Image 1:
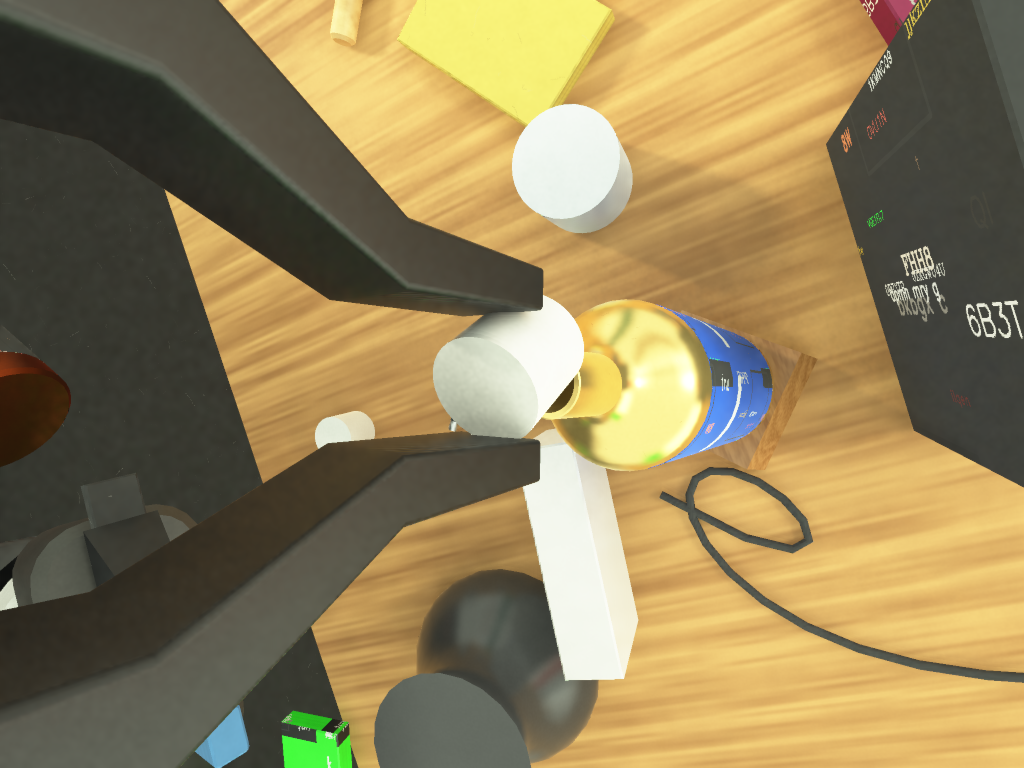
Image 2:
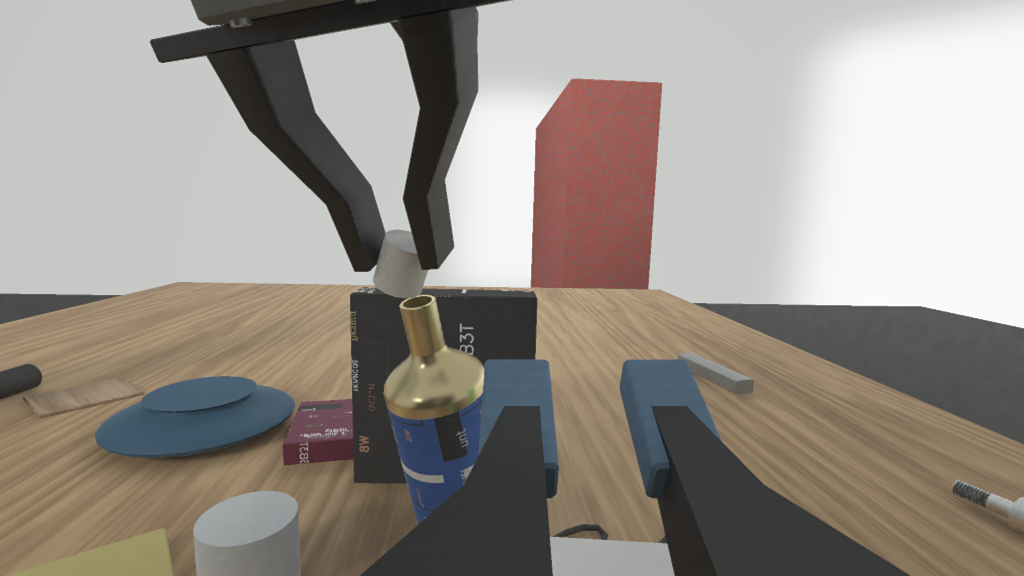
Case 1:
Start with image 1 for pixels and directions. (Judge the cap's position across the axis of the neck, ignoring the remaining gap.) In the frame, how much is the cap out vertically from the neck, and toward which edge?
6.7 mm, toward the top edge

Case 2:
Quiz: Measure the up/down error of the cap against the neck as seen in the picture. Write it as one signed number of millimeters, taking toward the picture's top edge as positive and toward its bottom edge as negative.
+6.7 mm

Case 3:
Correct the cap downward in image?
Yes

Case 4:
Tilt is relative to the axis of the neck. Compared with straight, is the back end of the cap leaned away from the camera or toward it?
Toward the camera

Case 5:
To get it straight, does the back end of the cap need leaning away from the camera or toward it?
Away from the camera

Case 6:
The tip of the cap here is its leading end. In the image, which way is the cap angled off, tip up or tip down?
Tip up
